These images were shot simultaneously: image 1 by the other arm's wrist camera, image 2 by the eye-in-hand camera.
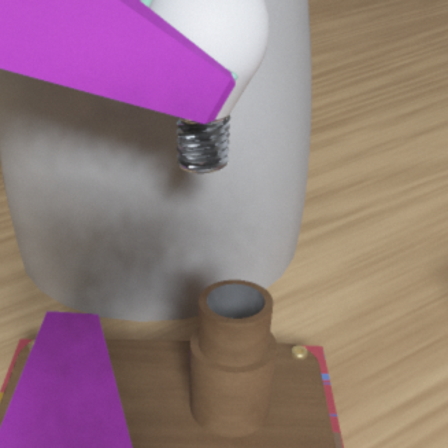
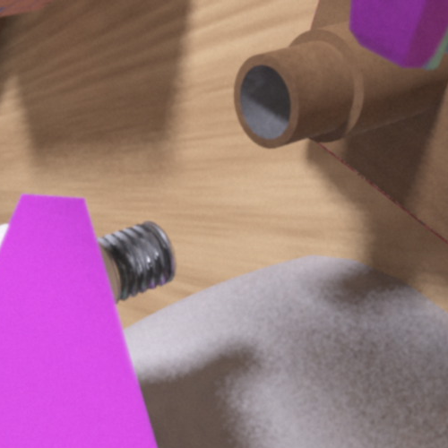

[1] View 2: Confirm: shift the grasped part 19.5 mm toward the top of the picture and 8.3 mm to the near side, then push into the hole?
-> Yes. It's already straight, so go ahead.
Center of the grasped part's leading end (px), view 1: (202, 163)
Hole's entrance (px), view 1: (235, 300)
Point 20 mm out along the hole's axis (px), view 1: (240, 224)
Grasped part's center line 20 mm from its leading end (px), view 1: (204, 72)
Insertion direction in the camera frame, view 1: [0.09, 0.77, 0.64]
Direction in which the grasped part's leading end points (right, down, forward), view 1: [0.09, 0.77, 0.64]
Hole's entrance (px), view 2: (264, 102)
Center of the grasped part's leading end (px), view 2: (158, 251)
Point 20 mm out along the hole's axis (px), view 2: (171, 128)
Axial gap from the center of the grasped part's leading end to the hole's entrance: 24.9 mm
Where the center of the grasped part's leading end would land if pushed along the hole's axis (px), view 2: (266, 212)
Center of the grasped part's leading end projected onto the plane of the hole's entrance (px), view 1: (201, 254)
